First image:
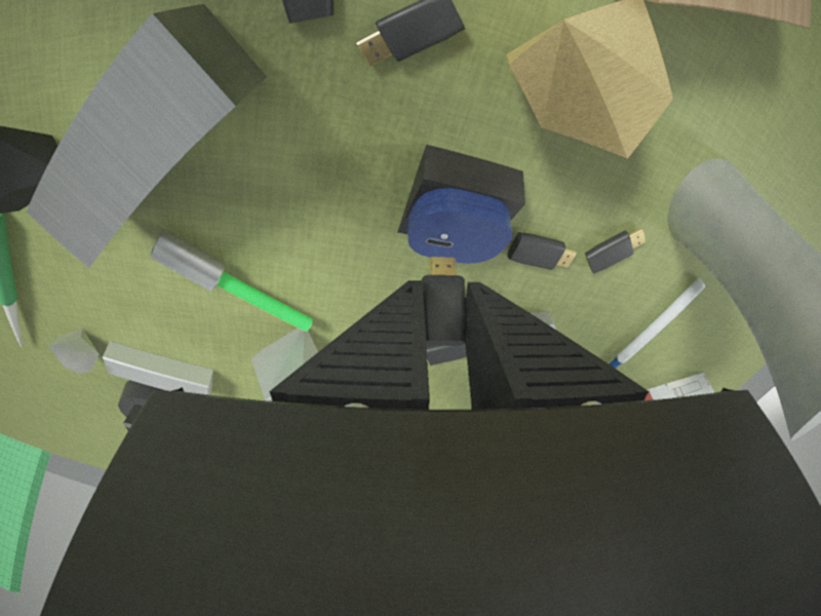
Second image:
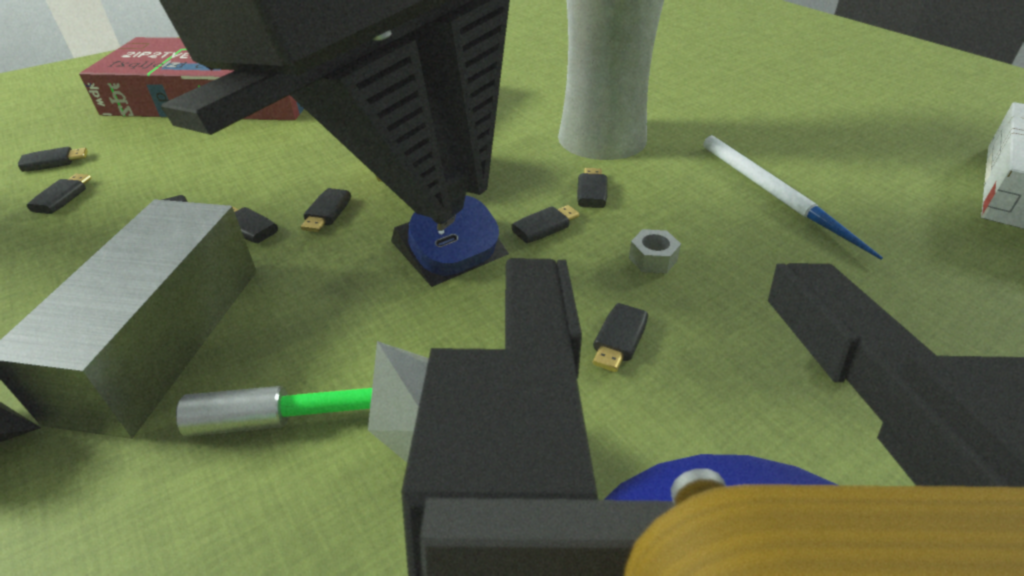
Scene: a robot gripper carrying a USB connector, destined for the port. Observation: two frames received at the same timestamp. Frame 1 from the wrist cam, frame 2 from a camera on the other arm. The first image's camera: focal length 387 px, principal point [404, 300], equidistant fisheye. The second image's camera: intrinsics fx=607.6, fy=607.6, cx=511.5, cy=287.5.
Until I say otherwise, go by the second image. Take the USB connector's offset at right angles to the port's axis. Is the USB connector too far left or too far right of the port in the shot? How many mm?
Left, 1 mm

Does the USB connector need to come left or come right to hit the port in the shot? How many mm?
Right, 1 mm

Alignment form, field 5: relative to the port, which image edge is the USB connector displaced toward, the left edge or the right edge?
Left edge

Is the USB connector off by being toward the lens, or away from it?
Away from the lens, 2 mm.

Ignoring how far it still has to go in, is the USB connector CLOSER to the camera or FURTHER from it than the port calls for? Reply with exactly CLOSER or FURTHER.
FURTHER

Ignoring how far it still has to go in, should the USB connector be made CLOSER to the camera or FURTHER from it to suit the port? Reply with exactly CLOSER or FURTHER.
CLOSER

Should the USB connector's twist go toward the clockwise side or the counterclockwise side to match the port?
clockwise
